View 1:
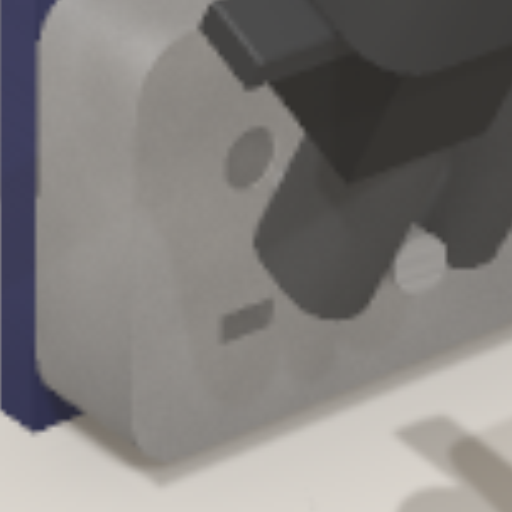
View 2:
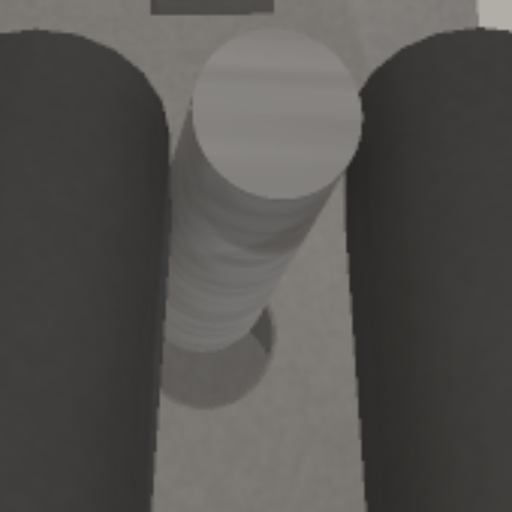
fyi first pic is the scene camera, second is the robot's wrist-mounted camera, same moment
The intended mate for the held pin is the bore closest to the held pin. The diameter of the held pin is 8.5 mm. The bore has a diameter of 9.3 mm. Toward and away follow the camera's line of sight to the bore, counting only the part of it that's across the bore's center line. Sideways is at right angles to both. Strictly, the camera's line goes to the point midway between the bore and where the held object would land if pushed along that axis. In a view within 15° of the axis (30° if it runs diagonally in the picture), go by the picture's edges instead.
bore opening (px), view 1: [250, 159]
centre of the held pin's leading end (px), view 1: [295, 185]
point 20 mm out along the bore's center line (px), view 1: [342, 214]
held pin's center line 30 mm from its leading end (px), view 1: [411, 259]
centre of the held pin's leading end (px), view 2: [202, 281]
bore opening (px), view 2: [206, 334]
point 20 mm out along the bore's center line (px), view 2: [196, 218]
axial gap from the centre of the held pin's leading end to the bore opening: 10 mm
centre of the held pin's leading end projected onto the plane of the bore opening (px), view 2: [206, 334]
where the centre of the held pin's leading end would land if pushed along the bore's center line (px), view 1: [250, 159]
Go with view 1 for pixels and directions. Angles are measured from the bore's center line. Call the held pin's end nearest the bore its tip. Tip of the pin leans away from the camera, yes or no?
Yes
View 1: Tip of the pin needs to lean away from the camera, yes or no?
No
